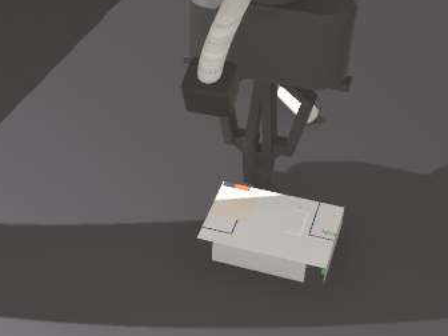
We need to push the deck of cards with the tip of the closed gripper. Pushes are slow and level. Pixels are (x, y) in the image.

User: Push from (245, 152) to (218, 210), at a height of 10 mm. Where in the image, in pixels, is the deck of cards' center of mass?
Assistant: (270, 231)

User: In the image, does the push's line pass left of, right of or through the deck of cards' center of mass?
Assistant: Left of it

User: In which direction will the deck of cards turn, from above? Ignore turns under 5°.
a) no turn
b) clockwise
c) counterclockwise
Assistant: c
